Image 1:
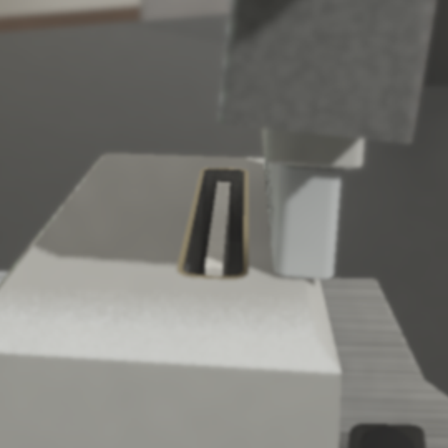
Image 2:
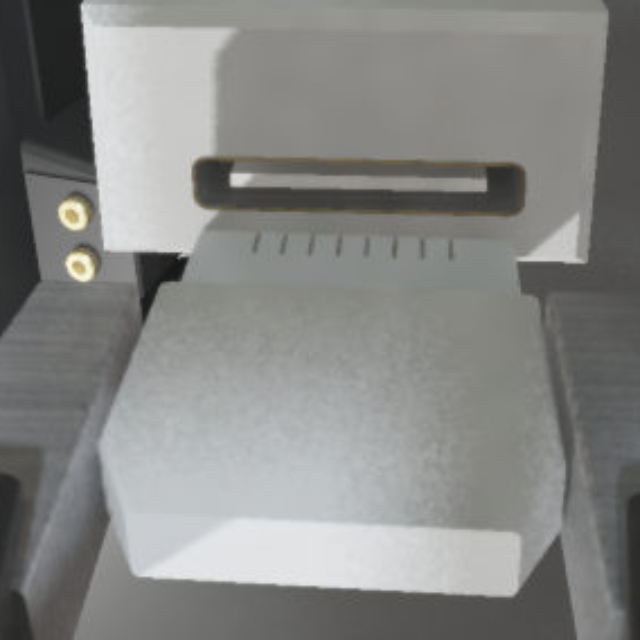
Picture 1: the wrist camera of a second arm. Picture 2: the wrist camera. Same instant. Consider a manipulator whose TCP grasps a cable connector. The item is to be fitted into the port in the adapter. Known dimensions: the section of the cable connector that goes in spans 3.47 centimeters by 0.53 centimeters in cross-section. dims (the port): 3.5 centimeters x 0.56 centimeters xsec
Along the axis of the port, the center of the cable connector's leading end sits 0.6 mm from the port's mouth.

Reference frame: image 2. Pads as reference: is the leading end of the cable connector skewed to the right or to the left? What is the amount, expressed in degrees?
right, 1°
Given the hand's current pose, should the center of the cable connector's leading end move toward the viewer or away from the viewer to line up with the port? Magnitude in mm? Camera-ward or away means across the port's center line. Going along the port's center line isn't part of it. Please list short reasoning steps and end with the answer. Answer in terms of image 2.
Image 2: leading end at [354, 254], port at [357, 186]
Image 1: leading end at [291, 209], port at [219, 211]
Let g be the gap along the axis, d the offset away from image 2's camera, and s the offset to the right in image 2
s ≈ 0.3 mm
In image 2 it looks 7.3 mm out along the axis: 0.51 g + 0.86 d = 7.3
In image 1 it looks 0.4 mm out along the axis: 0.94 g - 0.03 d + 0.33 s = 0.4
Solving: g = 0.6 mm, d = 8.1 mm
So: toward, 8.1 mm
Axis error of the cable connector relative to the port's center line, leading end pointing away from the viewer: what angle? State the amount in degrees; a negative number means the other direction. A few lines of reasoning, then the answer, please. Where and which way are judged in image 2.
Leading end at [354, 254]
30 mm back along its center line: [328, 486]
If it were straight, that would be at [336, 477]
The difference has a component of 10.8 px away from the viewer
At about 9.78 px/mm, that's 10.8 / 9.78 = 1.1 mm
Its tail end leans asin(1.1 / 30) = 2° that way, so its leading end points toward the viewer
So: -2
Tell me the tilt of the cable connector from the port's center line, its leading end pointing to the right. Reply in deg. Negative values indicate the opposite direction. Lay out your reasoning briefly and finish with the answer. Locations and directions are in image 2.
Leading end at [354, 254]
30 mm back along its center line: [328, 486]
If it were straight, that would be at [336, 477]
The difference has a component of 7.2 px to the left
At about 12.46 px/mm, that's 7.2 / 12.46 = 0.6 mm
Its tail end leans asin(0.6 / 30) = 1° that way, so its leading end points to the right
So: 1
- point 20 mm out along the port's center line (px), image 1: [222, 38]
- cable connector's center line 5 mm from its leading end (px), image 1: [294, 167]
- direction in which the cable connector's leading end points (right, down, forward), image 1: [-0.04, 0.99, 0.14]
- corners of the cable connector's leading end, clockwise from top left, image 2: [197, 228], [515, 238], [512, 279], [200, 269]
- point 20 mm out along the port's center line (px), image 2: [347, 306]
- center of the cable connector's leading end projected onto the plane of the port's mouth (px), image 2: [355, 251]
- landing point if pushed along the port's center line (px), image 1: [291, 215]
